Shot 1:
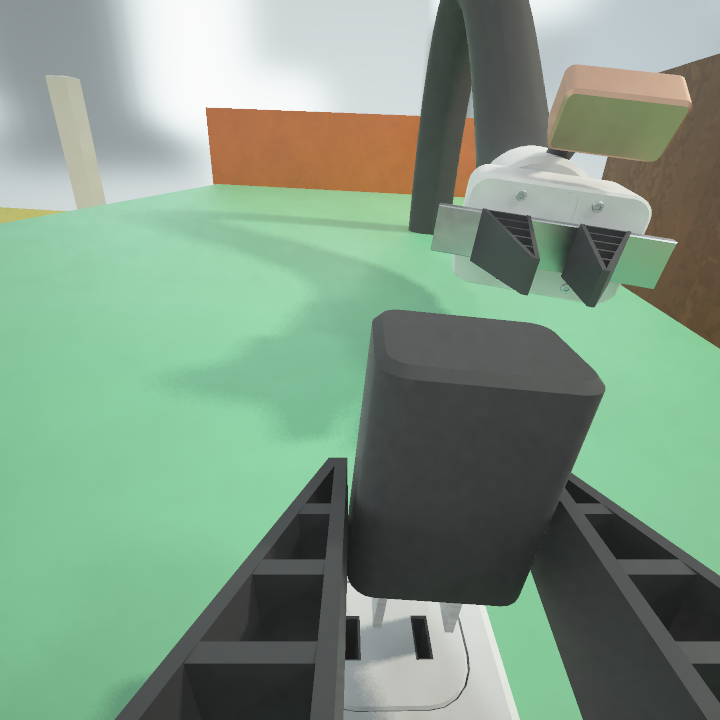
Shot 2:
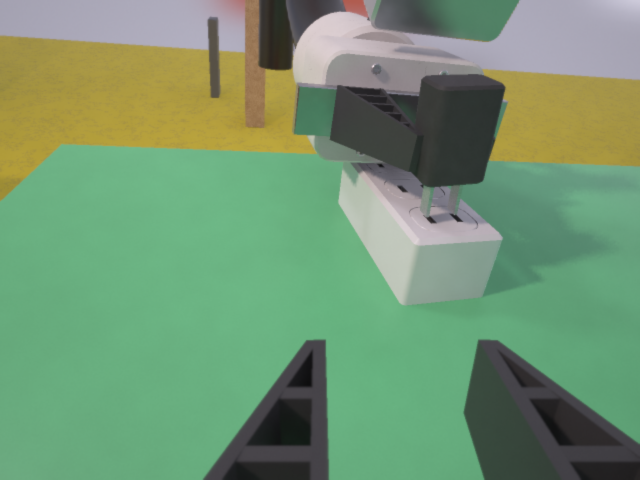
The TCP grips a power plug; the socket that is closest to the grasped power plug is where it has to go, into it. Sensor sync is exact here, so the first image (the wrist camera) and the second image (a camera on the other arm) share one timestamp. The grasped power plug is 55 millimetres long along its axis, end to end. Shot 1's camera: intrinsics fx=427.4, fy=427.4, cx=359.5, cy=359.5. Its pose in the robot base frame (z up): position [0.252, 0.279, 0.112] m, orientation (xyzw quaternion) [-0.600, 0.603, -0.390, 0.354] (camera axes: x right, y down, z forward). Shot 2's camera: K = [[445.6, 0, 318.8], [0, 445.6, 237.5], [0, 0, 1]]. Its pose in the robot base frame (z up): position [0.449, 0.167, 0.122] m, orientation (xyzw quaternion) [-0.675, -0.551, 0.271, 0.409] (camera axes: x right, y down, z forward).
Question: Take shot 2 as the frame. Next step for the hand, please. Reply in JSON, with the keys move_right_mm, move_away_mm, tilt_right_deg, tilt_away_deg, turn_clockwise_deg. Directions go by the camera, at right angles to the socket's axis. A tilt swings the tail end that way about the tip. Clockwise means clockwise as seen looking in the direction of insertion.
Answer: {"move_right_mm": 2.6, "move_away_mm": 3.8, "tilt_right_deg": 3, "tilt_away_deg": 2, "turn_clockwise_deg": -2}
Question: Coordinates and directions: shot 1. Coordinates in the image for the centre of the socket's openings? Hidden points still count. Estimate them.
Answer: (386, 636)
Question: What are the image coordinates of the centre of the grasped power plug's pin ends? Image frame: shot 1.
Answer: (410, 614)
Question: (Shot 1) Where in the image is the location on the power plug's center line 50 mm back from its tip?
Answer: (471, 373)
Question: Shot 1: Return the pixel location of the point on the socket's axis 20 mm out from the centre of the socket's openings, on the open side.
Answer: (395, 561)
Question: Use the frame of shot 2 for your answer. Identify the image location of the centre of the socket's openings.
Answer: (443, 218)
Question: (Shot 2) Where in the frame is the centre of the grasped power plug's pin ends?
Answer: (438, 212)
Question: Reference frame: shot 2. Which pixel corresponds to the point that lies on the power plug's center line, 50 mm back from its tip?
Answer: (460, 93)
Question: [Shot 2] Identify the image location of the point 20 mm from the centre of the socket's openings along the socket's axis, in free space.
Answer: (454, 176)
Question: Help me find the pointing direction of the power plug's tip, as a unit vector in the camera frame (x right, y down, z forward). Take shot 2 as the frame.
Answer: [-0.02, 0.85, 0.53]
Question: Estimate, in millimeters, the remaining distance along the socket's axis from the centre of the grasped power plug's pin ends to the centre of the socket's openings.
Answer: 3.9 mm
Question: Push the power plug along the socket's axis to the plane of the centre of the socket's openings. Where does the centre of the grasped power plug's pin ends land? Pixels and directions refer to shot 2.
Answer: (436, 220)
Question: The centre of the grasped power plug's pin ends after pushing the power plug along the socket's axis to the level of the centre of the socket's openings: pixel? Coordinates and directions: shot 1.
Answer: (408, 627)
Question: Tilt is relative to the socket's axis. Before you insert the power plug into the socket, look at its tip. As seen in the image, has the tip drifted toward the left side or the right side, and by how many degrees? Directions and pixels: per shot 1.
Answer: The left side, 3.5 degrees
